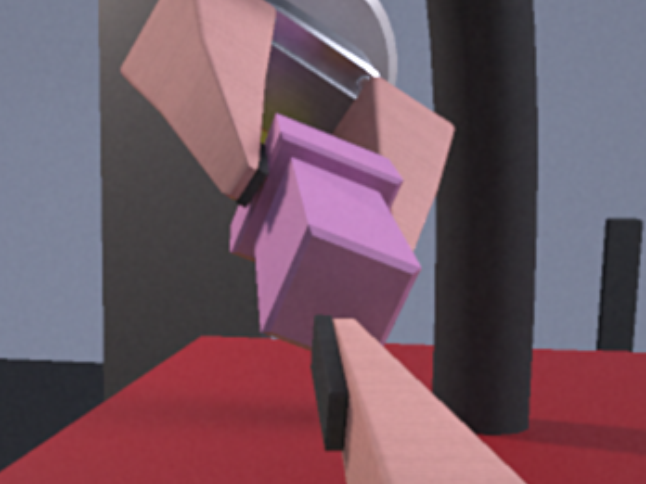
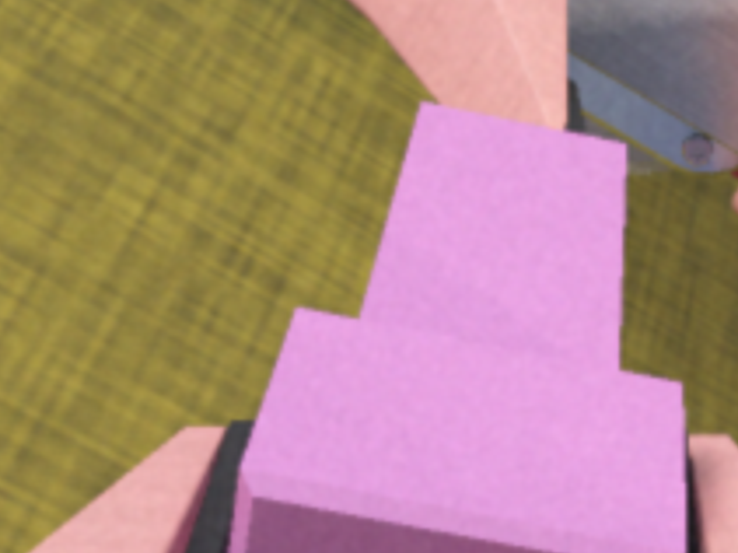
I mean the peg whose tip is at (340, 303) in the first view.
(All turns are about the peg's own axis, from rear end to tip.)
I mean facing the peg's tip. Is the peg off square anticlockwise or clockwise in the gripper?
Anticlockwise
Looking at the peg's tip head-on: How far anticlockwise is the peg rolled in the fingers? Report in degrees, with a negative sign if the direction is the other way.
10
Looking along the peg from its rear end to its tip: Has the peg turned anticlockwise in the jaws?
No
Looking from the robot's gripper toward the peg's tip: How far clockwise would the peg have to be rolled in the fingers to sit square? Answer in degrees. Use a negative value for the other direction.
-10
